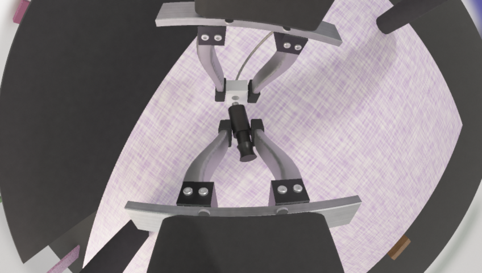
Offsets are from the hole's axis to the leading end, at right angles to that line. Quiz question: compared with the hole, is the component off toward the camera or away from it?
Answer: Away from it
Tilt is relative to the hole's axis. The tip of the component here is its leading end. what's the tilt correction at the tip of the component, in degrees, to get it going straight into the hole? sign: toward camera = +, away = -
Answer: +5°
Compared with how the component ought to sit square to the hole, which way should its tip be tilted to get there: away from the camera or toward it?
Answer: Toward it
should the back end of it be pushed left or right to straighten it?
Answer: left
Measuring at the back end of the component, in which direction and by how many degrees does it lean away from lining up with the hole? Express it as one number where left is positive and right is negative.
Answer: -10°
